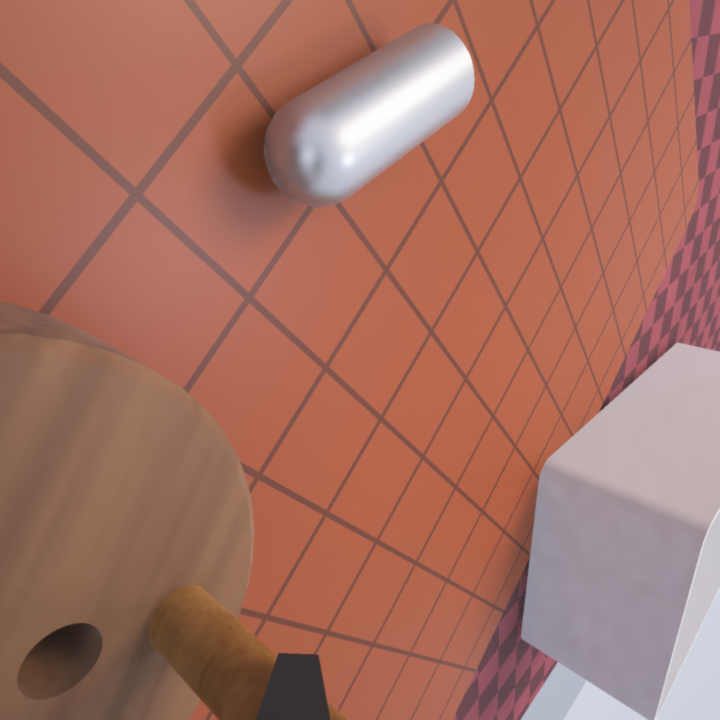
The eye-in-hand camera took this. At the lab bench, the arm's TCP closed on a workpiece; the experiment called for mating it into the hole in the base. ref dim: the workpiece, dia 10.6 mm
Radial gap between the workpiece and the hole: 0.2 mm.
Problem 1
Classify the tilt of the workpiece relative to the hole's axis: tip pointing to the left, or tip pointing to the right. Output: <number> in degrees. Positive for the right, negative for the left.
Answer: -1.5
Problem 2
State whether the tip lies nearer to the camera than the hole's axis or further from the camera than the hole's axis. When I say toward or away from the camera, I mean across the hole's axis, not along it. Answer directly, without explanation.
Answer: further
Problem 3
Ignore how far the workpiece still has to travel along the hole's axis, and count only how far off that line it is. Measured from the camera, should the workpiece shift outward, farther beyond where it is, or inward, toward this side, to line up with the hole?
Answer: Inward
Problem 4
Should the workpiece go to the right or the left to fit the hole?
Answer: It should go to the left.
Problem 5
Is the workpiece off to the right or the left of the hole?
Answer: It's off to the right.
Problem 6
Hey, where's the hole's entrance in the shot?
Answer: [62, 660]
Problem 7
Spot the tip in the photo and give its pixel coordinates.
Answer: [179, 616]
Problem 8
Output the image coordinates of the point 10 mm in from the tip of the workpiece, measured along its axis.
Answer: [215, 652]
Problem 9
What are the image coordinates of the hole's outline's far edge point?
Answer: [80, 681]
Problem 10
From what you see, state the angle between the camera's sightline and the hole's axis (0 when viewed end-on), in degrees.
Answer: 44.9
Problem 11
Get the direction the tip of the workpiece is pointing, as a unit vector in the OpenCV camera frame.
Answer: [-0.74, -0.25, 0.63]
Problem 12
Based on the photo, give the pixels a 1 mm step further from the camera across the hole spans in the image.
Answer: 5.2
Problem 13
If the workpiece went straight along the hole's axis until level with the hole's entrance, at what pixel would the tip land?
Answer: [178, 615]
